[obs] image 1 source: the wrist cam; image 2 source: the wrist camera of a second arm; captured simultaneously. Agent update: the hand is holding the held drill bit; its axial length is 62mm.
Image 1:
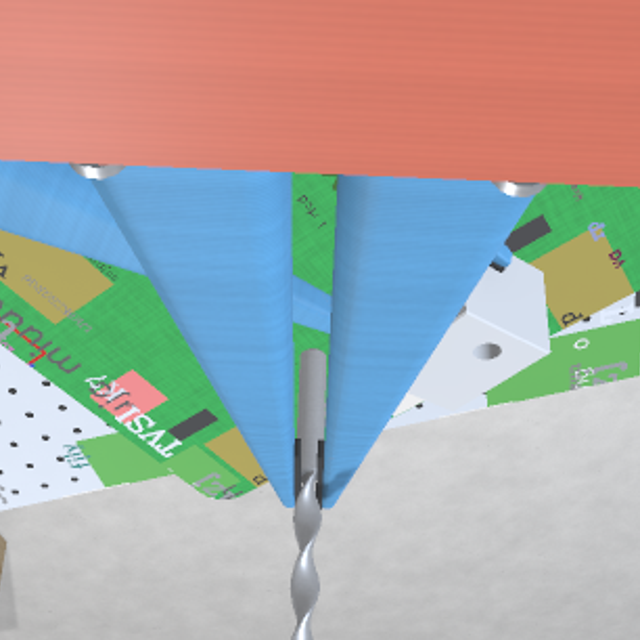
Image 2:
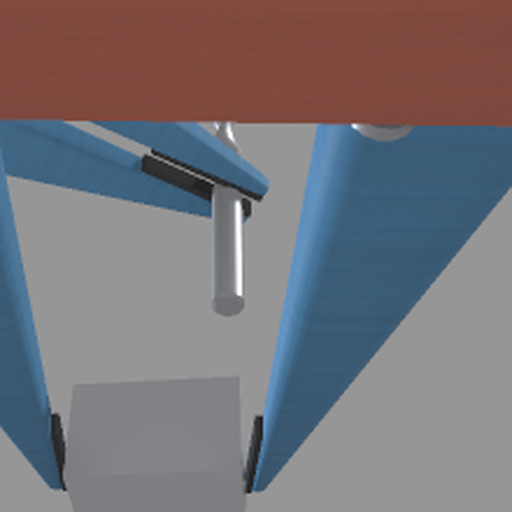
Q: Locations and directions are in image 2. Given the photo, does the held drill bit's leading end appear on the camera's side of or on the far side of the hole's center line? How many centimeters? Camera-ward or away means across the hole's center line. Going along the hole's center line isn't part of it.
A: camera's side, 3.1 cm

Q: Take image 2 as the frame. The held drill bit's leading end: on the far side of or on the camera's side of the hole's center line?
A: camera's side

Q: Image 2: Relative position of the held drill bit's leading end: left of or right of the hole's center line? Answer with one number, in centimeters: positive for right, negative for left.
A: 1.8

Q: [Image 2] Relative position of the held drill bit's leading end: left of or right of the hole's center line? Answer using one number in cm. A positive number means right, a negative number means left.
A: 1.8
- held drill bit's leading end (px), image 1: (313, 354)
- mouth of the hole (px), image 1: (487, 351)
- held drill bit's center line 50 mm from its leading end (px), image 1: (305, 584)
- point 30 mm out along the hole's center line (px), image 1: (494, 483)
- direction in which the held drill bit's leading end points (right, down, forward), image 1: [0.02, -0.91, 0.42]
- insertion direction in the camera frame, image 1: [0.02, -0.91, 0.42]
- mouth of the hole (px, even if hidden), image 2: (123, 424)
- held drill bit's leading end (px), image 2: (228, 306)
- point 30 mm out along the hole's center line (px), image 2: (131, 312)
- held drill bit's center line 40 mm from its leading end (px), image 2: (226, 156)
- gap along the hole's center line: 0.1 cm
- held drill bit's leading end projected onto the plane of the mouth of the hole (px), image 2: (228, 309)
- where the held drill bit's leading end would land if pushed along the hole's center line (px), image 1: (313, 351)
